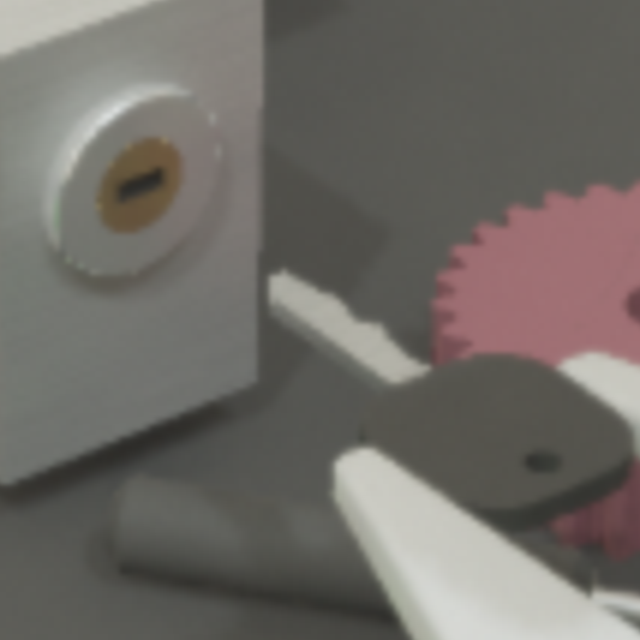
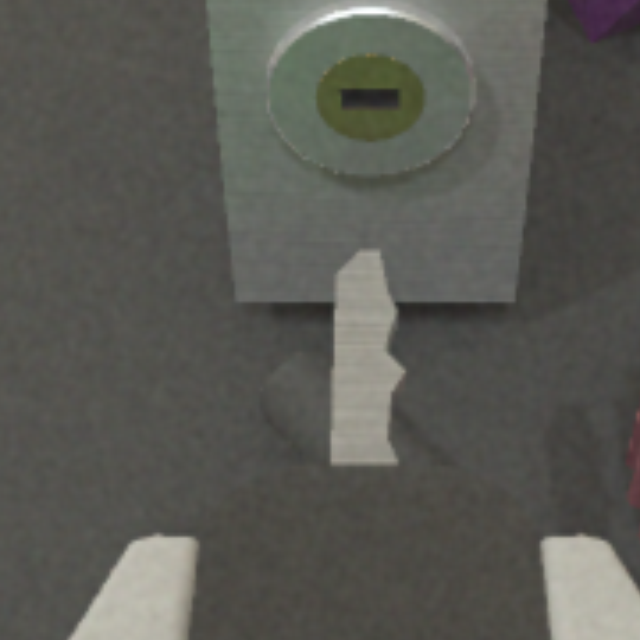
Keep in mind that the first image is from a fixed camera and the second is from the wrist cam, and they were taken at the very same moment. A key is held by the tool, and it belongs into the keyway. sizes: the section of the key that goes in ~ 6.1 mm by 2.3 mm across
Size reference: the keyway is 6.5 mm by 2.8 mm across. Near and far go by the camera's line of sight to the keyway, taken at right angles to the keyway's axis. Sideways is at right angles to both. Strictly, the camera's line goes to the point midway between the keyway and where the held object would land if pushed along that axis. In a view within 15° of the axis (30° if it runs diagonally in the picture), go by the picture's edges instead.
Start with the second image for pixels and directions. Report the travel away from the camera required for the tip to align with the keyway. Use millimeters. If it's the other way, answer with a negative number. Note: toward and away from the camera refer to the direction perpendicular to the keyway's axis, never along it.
0.1

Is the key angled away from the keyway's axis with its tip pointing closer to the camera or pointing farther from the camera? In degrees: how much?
0 degrees
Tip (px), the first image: [276, 283]
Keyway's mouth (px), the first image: [140, 185]
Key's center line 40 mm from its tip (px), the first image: [514, 455]
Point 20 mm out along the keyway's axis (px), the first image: [248, 264]
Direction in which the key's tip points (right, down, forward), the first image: [-0.56, -0.41, 0.72]
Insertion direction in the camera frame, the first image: [-0.56, -0.41, 0.72]
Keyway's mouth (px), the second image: [370, 98]
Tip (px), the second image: [369, 259]
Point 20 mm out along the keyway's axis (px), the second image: [370, 223]
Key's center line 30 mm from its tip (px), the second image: [369, 534]
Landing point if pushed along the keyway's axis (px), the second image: [369, 98]
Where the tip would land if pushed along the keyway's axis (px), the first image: [139, 184]
